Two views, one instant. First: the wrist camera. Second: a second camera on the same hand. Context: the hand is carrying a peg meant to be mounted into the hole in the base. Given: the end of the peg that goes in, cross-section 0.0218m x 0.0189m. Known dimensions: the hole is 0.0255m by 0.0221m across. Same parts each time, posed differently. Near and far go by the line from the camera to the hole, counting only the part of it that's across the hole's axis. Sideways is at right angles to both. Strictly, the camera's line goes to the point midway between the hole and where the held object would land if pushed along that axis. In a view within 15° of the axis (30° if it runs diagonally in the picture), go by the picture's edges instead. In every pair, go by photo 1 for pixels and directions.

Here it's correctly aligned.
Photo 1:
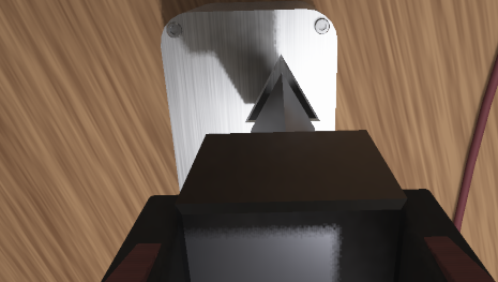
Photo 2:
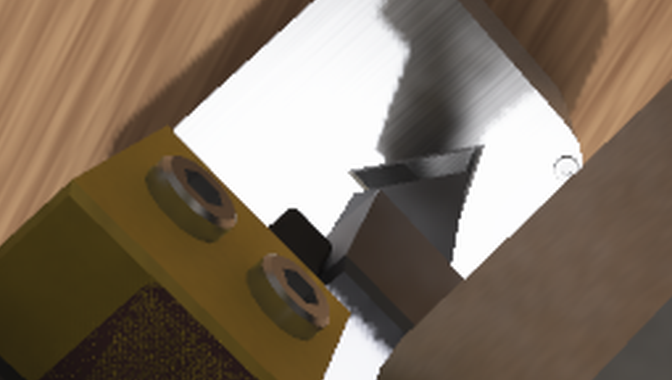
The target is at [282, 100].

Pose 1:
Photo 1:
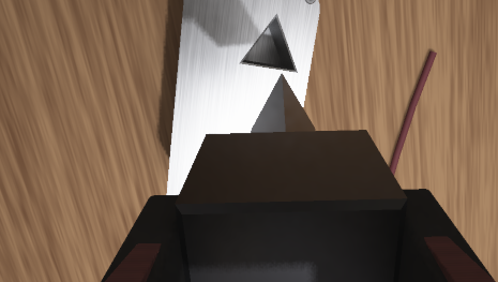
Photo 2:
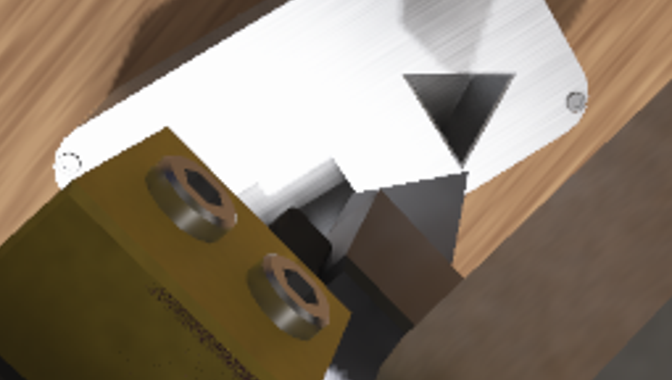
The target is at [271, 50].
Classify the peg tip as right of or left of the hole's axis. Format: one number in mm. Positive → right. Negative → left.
-4.4
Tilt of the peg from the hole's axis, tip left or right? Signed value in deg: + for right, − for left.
7
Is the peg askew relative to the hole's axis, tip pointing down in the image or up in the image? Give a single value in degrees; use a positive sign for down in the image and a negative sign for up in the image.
-7
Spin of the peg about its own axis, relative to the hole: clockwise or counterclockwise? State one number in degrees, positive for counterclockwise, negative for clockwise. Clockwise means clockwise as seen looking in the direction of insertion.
11
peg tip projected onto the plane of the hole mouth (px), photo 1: [262, 89]

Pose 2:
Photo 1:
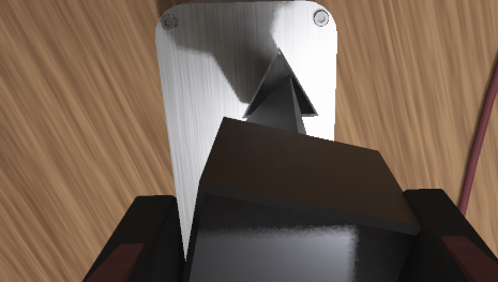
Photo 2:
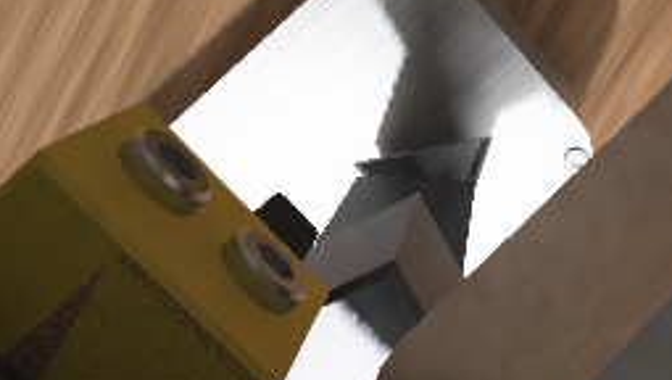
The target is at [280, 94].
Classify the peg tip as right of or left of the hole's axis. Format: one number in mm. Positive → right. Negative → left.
0.1
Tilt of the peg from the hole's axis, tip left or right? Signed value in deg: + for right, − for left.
0
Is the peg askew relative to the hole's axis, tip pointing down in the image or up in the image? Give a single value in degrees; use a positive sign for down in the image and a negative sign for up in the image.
0
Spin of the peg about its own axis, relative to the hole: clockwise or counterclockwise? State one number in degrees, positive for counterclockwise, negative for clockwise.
-14
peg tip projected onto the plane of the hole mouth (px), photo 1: [280, 102]

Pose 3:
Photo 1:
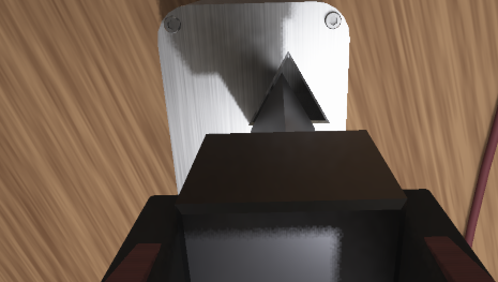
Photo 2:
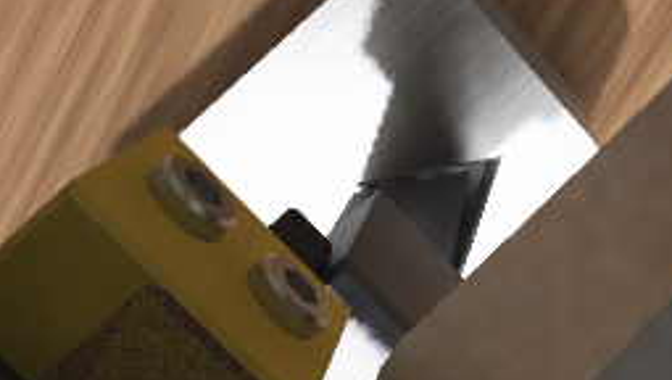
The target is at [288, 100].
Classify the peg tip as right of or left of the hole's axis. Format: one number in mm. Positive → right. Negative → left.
-2.2
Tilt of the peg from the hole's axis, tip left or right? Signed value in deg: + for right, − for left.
0
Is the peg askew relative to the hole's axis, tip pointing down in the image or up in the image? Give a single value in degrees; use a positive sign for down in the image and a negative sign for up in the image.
0
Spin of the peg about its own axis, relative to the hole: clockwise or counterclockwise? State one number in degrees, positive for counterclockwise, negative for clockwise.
0
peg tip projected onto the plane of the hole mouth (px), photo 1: [282, 109]

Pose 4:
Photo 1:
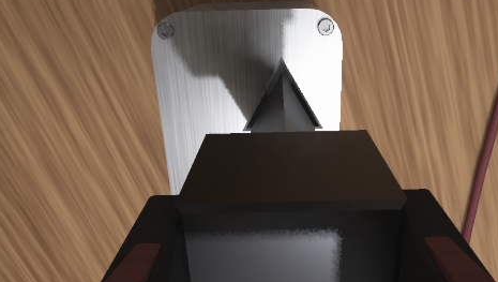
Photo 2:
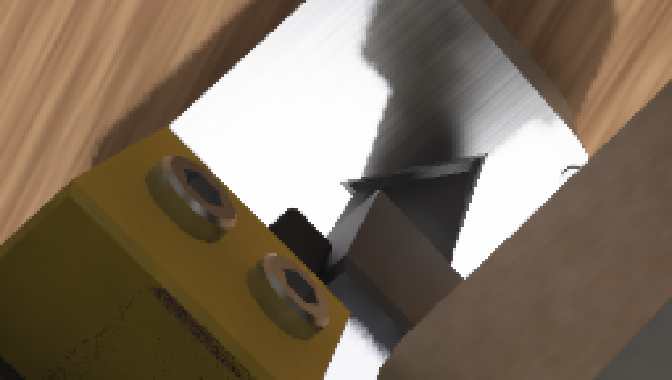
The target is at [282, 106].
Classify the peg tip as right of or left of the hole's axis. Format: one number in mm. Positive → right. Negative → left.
0.1
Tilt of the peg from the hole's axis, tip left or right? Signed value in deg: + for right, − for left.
0
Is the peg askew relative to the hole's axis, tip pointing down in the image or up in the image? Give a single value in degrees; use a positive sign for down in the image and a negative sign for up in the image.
0
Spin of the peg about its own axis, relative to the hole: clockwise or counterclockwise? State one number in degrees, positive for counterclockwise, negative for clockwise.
0
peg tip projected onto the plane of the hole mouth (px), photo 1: [282, 109]

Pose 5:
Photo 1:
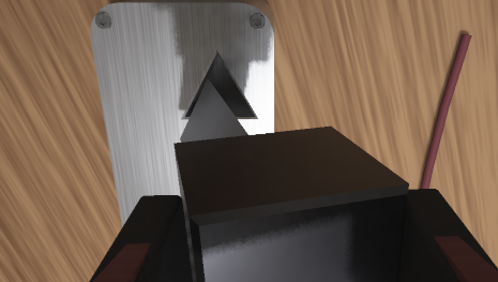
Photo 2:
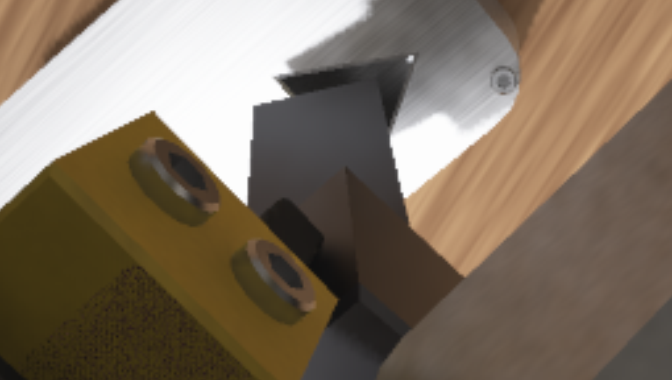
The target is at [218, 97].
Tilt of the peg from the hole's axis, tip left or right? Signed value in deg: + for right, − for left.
-13
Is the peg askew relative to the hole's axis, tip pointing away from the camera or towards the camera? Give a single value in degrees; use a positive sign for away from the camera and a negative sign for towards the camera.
8
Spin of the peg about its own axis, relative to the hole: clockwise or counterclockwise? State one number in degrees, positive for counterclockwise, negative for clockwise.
2
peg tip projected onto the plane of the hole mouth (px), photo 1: [215, 107]
